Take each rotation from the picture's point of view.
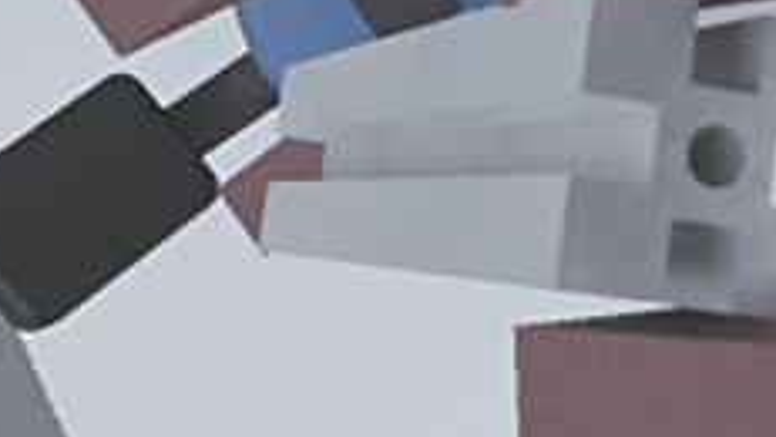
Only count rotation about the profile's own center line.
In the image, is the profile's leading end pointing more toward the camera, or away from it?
Away
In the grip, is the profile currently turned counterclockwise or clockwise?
Clockwise
